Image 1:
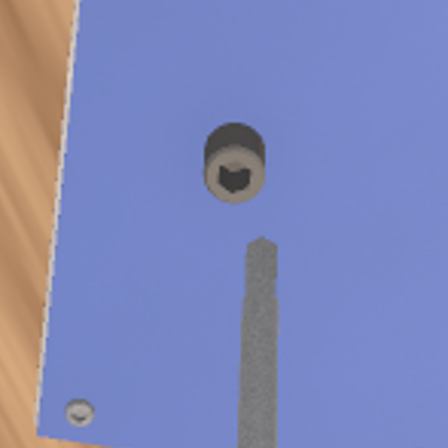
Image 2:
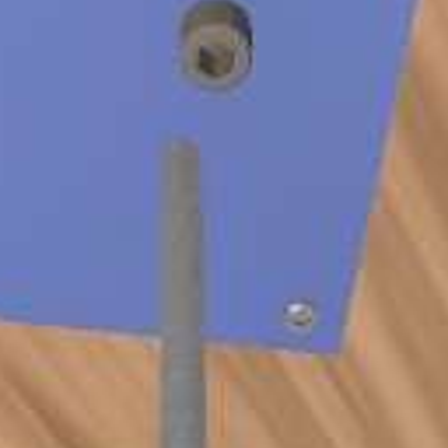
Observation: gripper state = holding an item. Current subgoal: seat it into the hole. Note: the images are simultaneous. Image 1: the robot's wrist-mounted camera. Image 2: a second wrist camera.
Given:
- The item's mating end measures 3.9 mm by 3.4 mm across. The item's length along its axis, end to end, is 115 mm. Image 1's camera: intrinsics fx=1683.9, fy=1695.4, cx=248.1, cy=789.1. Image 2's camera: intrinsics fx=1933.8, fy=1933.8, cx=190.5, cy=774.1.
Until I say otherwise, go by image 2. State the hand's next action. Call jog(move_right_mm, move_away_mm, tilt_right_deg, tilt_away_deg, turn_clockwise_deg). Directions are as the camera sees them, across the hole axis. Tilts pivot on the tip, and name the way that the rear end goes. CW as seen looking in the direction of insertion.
jog(3.2, -0.7, -1, 0, 9)
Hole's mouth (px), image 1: [234, 177]
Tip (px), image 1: [261, 251]
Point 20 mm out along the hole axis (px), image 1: [231, 274]
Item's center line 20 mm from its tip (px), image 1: [258, 360]
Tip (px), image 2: [182, 155]
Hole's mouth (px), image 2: [215, 60]
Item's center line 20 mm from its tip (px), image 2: [182, 280]
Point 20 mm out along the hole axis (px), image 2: [216, 171]
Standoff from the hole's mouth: 16.2 mm
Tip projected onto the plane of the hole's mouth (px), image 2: [184, 66]
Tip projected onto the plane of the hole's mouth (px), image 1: [261, 172]
